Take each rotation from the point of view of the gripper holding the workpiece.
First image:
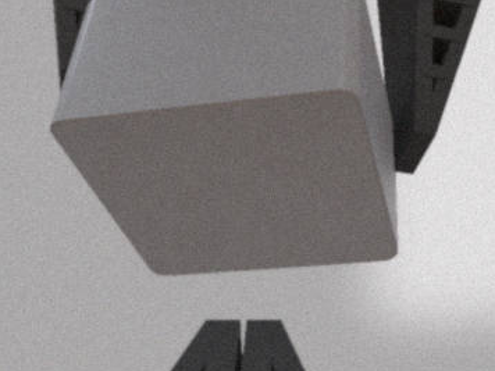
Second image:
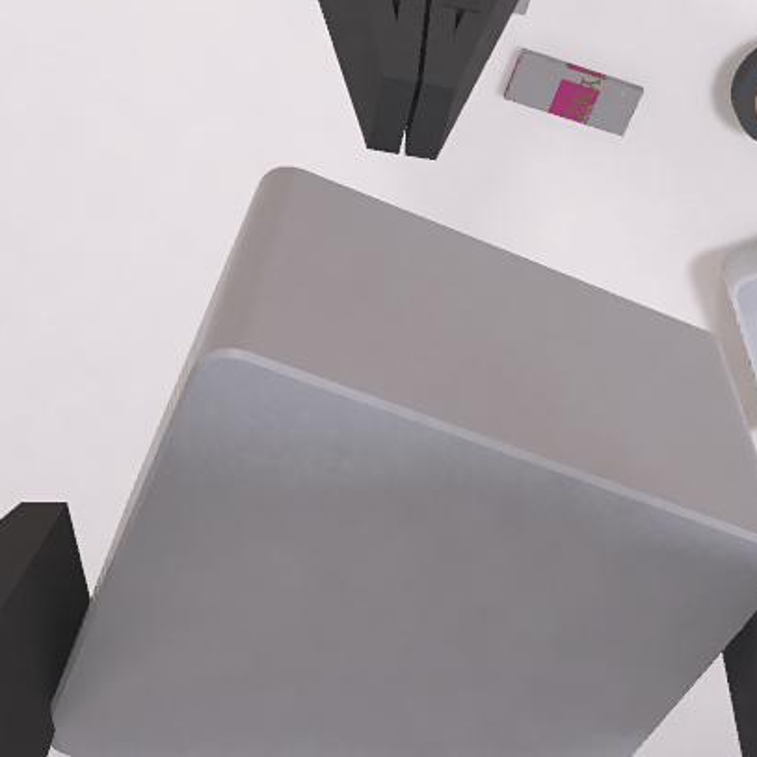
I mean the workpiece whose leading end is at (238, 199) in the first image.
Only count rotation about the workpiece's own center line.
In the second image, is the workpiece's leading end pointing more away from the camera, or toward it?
away
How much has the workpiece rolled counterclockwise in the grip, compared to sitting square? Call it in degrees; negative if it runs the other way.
-25
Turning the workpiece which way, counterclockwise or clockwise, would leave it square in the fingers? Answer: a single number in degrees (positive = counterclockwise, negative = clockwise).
25
